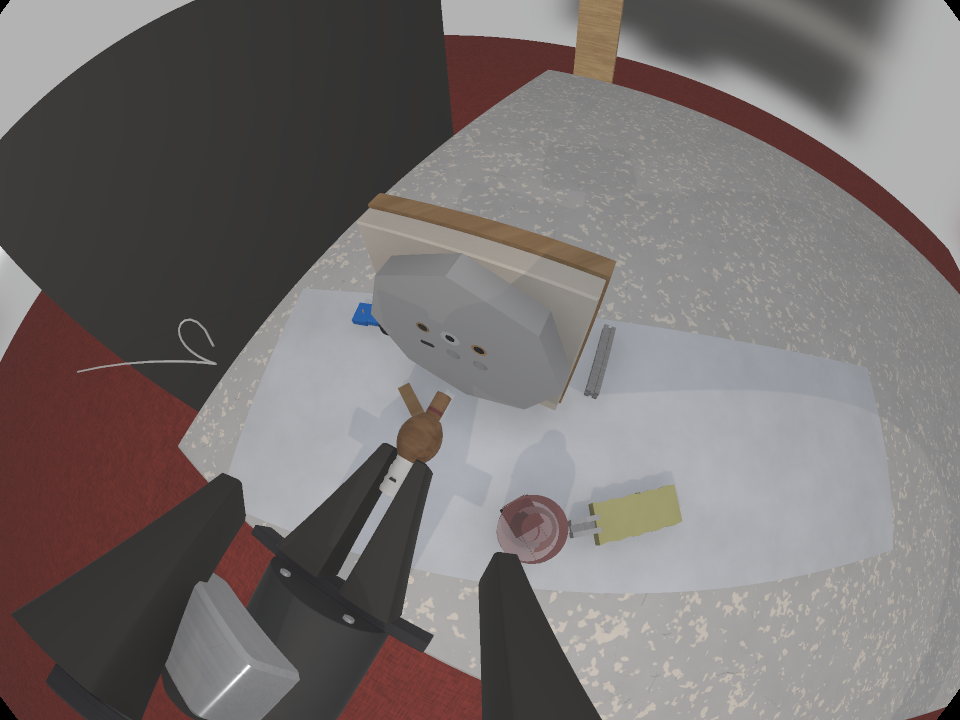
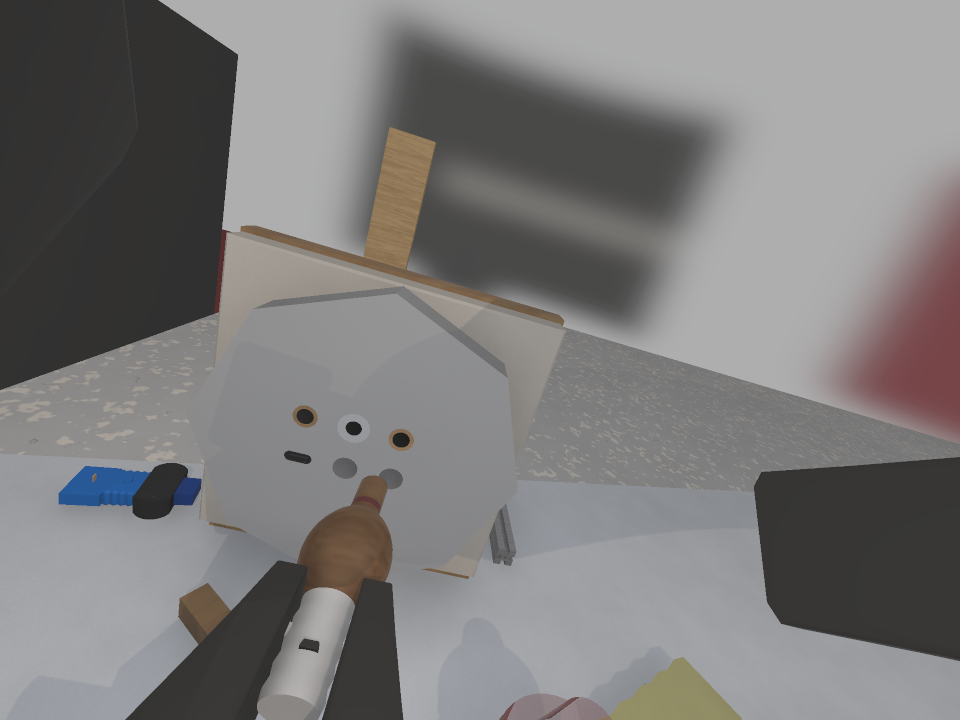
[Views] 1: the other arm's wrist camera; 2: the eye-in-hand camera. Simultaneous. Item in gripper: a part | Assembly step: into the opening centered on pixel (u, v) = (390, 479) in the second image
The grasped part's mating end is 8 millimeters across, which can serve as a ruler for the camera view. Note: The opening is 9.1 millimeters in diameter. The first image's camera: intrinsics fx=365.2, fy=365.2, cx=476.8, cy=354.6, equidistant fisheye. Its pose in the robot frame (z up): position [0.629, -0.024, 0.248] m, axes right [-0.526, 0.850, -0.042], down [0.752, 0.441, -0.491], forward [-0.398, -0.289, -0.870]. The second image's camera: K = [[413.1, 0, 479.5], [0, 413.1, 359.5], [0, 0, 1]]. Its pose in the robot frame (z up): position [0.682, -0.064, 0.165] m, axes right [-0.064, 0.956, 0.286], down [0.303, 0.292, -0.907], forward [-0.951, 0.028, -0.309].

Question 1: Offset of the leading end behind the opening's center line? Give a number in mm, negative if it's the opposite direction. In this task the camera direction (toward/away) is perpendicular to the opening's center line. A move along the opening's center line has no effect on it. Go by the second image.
-18.9

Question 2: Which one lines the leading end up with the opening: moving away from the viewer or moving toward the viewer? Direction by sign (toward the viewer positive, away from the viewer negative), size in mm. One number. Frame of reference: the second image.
-18.9

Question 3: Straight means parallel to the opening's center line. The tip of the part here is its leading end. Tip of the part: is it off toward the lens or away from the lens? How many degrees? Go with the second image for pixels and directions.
Toward the lens, 7°

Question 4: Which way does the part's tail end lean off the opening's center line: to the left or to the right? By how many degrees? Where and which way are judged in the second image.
Left, 1 degree

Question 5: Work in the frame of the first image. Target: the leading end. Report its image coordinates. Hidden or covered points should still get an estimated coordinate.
(444, 395)

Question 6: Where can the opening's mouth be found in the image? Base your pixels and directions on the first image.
(480, 365)

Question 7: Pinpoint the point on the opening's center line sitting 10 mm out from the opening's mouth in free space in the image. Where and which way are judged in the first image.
(471, 380)

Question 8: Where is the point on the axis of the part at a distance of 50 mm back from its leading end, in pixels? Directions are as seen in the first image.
(393, 485)

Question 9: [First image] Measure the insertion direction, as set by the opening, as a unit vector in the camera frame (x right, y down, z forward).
[0.45, -0.79, 0.42]

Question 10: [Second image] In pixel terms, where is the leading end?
(374, 485)

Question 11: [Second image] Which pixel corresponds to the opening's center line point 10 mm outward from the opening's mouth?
(385, 496)

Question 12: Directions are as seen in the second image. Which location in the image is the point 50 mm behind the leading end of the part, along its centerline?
(299, 681)

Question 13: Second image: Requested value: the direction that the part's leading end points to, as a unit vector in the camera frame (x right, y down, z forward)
[0.04, -0.42, 0.91]

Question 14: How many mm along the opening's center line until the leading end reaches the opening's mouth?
30.4 mm

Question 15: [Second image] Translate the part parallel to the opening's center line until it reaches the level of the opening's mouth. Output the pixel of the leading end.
(392, 433)

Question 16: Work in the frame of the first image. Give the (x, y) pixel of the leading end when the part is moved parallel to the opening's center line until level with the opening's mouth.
(472, 346)

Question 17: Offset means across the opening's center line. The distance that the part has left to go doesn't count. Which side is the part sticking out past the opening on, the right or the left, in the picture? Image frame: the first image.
left

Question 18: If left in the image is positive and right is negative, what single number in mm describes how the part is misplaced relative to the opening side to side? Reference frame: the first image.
+8.6 mm
